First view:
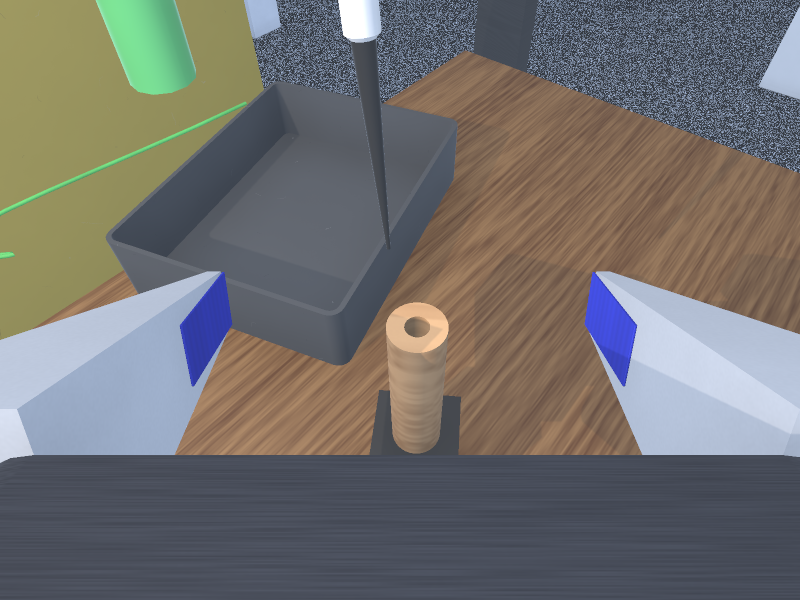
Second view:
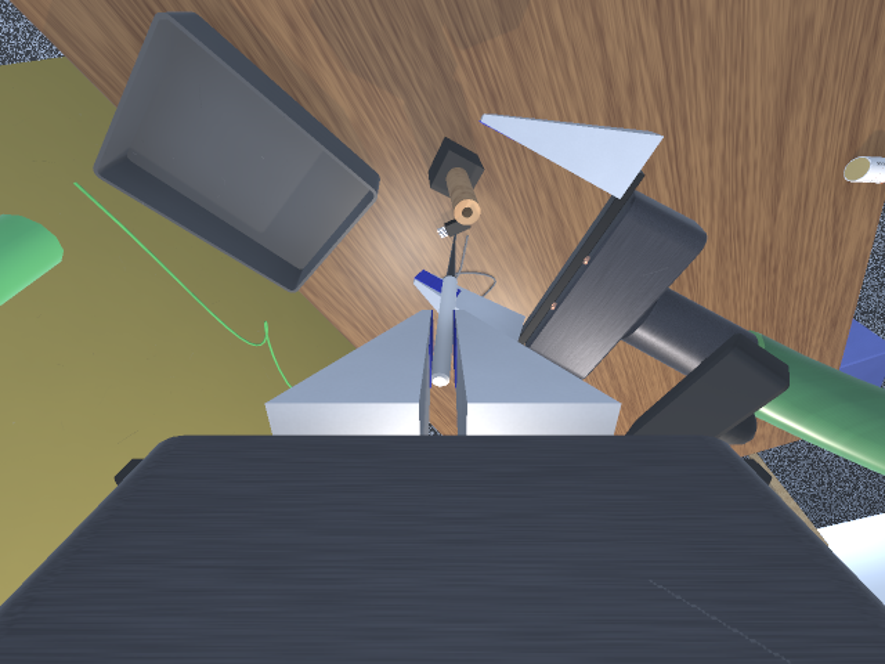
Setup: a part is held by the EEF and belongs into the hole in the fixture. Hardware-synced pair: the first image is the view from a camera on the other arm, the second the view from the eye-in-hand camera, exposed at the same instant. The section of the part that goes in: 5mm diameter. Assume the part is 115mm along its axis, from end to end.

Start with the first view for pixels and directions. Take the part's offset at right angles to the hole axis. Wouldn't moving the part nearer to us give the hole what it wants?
Yes

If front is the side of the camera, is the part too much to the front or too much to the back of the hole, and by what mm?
Too much to the back, 8 mm.

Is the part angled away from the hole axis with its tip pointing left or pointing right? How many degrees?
Right, 4°

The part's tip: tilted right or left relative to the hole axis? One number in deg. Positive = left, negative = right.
-4

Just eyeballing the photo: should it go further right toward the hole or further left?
It should go further right.

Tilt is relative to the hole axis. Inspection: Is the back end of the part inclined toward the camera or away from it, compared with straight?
The back end is inclined 8° away from the camera.

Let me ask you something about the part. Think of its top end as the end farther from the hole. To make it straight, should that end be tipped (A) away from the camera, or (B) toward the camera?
B
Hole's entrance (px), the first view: (417, 326)
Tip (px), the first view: (388, 248)
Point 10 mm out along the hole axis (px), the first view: (417, 303)
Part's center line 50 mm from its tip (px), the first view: (362, 36)
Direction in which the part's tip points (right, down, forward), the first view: [0.07, 0.74, 0.67]
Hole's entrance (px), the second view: (467, 212)
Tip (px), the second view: (455, 234)
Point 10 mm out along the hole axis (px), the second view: (469, 219)
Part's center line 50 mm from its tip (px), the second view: (450, 281)
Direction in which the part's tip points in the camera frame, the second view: [0.07, -0.65, 0.75]
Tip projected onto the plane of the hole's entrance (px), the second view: (451, 218)
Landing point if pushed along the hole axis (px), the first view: (391, 304)

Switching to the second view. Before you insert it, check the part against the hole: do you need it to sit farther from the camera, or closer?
Closer
